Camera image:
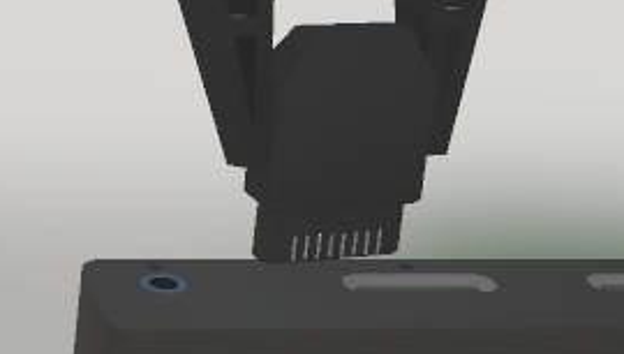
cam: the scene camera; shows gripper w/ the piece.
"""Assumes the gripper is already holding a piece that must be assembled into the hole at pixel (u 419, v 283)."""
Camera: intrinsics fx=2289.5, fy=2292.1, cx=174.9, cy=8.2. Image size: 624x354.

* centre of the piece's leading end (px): [325, 252]
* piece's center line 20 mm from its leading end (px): [341, 122]
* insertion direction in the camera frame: [-0.10, 0.95, 0.29]
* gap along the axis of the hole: 3 mm
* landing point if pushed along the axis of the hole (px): [322, 274]
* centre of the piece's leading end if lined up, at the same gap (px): [422, 261]

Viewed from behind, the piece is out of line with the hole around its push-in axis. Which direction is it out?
Counterclockwise

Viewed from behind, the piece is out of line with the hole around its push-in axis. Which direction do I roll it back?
Clockwise

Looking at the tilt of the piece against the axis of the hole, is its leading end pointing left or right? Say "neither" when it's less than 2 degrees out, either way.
neither

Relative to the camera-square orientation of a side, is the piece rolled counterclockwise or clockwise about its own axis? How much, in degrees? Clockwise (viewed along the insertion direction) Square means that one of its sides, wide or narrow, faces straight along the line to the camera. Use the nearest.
31 degrees counterclockwise

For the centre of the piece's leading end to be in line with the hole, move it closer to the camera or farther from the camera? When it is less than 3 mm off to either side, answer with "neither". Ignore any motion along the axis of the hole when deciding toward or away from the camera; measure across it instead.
neither

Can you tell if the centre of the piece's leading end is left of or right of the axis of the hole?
left

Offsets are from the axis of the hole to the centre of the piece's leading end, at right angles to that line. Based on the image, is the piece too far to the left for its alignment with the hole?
Yes
